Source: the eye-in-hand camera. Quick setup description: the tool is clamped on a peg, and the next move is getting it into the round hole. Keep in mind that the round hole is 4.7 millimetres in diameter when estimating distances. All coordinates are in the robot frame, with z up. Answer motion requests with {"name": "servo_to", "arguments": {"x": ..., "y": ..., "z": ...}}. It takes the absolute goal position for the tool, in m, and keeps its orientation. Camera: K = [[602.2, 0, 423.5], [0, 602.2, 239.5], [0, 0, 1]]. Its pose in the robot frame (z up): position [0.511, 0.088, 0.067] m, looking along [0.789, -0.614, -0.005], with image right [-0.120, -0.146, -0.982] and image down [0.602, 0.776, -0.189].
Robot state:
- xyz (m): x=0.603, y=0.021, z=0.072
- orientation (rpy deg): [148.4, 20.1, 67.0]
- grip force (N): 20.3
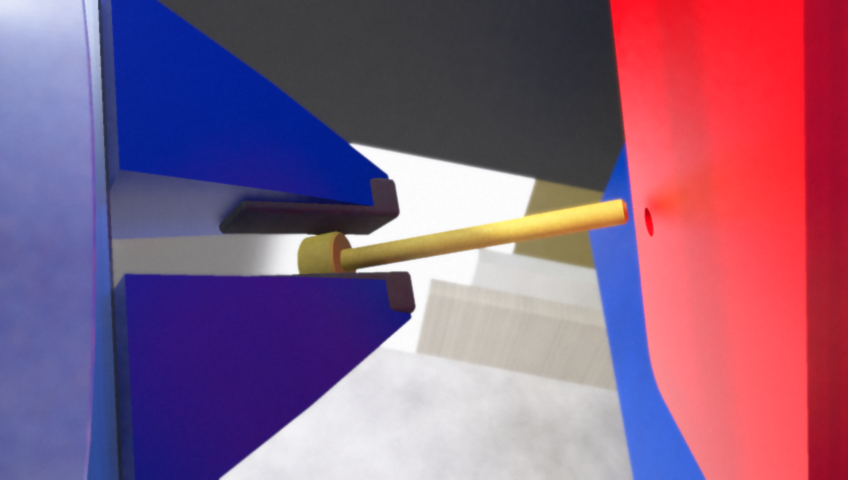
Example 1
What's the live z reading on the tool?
0.072 m
